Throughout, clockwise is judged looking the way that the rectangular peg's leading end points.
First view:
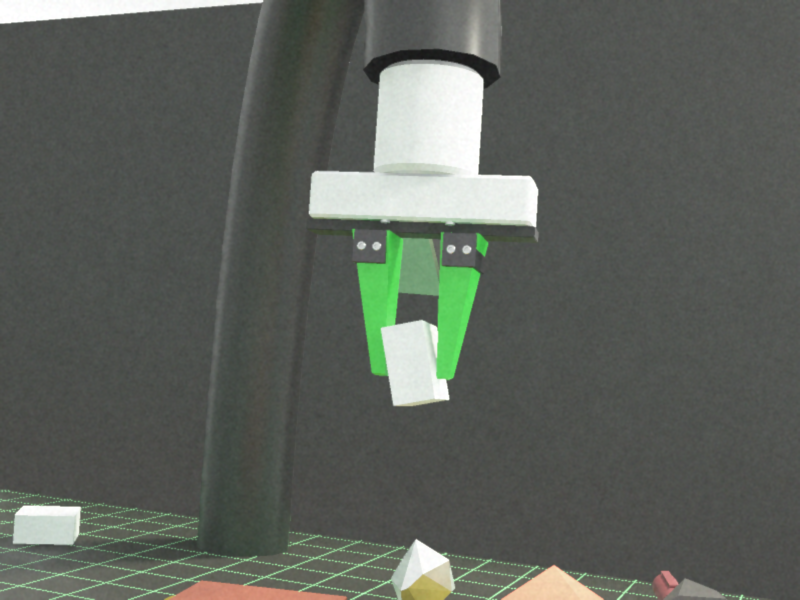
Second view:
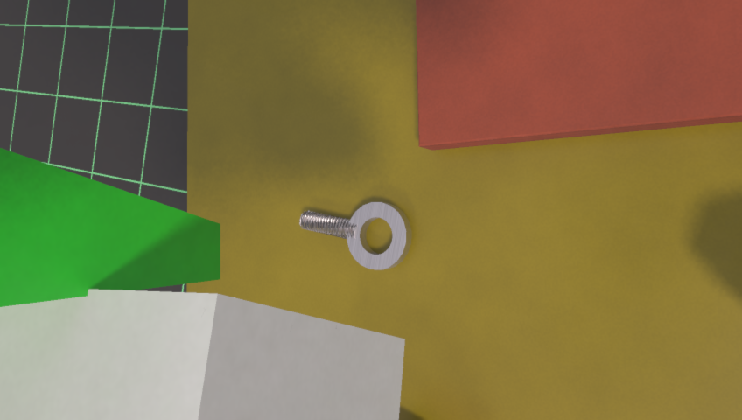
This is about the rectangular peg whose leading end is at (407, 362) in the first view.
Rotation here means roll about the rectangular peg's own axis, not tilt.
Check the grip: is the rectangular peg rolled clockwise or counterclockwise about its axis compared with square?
clockwise
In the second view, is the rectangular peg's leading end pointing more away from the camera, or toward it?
away
